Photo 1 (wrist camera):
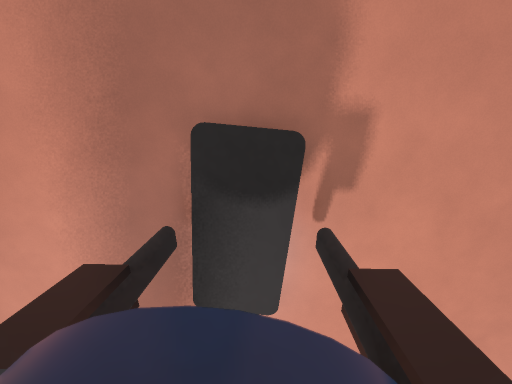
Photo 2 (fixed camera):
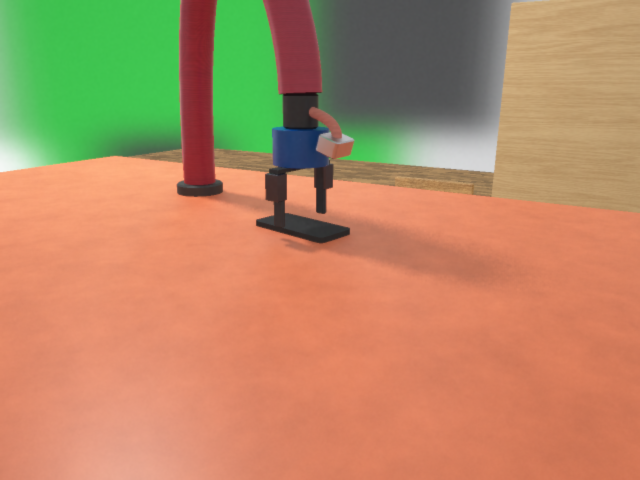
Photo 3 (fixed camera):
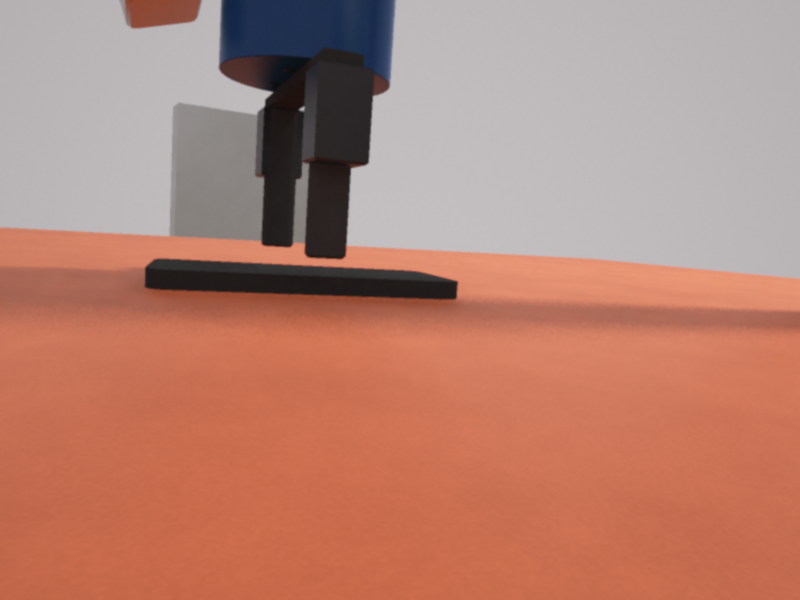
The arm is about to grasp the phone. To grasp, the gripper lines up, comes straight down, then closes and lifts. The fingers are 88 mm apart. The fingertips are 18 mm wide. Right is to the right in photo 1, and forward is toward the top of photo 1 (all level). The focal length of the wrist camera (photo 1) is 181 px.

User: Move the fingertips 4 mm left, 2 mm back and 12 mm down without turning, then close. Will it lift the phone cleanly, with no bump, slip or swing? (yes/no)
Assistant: yes

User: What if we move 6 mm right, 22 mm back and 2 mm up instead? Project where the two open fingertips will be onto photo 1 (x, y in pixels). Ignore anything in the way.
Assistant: [188, 268] and [321, 270]

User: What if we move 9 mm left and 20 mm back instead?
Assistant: [167, 263] and [298, 265]
